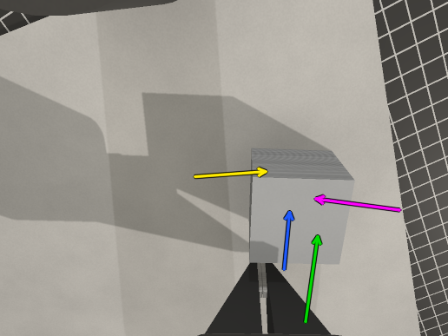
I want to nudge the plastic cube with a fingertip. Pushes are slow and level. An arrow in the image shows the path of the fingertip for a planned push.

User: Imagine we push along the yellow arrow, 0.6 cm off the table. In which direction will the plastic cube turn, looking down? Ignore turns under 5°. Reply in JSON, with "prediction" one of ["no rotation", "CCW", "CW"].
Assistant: {"prediction": "CW"}
